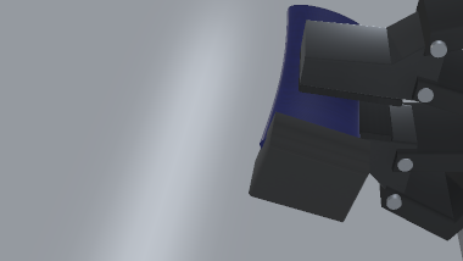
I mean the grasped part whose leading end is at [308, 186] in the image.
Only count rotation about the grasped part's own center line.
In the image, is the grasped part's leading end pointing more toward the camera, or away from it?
Toward
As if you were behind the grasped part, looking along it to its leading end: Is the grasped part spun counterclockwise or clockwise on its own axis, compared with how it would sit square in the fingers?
Counterclockwise
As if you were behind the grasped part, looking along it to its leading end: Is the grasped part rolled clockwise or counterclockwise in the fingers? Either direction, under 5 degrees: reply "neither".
Counterclockwise
